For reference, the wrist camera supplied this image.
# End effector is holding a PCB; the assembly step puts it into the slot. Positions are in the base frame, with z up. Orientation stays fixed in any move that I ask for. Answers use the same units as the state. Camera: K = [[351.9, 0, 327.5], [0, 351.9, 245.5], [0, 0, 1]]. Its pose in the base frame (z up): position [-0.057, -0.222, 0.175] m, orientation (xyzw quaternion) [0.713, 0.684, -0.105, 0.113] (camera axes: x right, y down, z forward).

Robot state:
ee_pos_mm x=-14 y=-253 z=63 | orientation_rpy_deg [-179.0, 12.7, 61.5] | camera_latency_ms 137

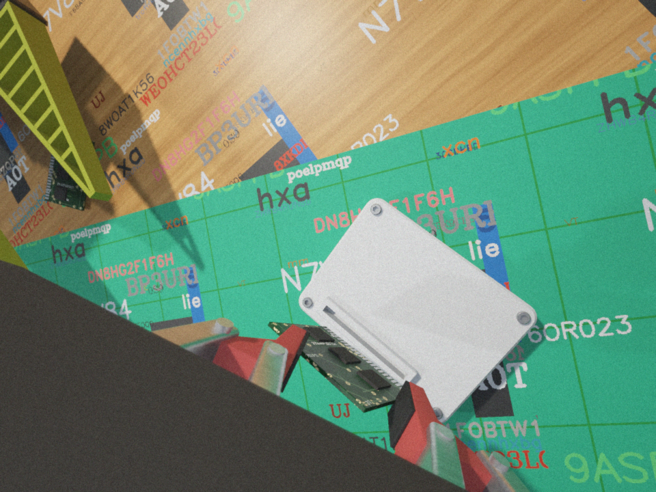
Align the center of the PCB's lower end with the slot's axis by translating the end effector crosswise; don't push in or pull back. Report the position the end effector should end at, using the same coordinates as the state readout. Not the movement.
x=-15 y=-258 z=63
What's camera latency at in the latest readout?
137 ms
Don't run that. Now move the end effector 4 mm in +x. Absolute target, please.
x=-10 y=-253 z=63
